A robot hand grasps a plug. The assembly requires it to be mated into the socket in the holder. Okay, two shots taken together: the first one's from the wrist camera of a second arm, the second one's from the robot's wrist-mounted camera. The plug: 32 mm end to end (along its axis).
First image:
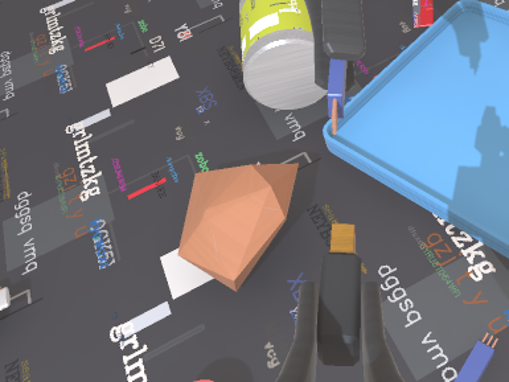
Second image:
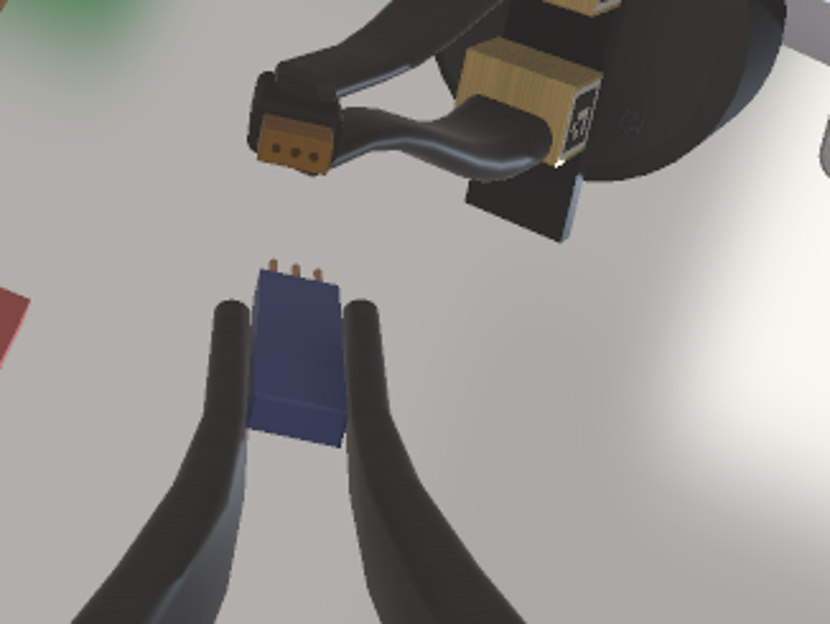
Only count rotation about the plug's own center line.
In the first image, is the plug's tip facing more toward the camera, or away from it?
toward
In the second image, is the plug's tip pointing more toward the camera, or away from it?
away
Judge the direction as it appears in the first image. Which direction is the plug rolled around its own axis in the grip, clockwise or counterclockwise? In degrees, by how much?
counterclockwise, 13 degrees
